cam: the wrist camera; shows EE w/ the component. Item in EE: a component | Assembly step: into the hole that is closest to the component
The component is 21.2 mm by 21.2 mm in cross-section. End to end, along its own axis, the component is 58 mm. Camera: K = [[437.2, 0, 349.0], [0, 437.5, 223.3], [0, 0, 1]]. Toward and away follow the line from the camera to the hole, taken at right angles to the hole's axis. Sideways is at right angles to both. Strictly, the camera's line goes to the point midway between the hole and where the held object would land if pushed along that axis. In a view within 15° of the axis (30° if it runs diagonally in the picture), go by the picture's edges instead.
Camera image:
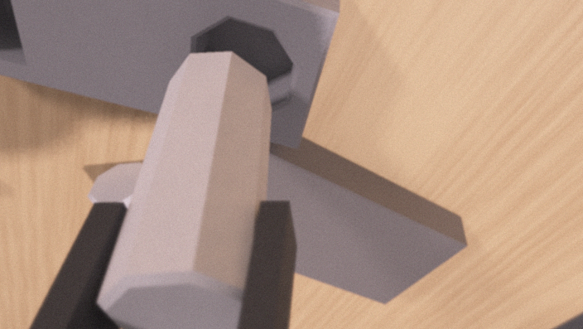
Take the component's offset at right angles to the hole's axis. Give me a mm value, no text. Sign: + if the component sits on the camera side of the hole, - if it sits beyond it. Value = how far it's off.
-1.6

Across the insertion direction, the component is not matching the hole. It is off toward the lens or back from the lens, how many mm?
Back from the lens, 1.6 mm.

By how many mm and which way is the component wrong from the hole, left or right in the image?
3.1 mm left

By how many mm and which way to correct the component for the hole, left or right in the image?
3.1 mm right

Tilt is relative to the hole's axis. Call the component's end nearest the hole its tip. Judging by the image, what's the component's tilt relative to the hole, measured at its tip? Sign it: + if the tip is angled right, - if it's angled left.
-4°

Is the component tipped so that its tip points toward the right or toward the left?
Its tip points toward the left.

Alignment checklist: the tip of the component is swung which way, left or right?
left
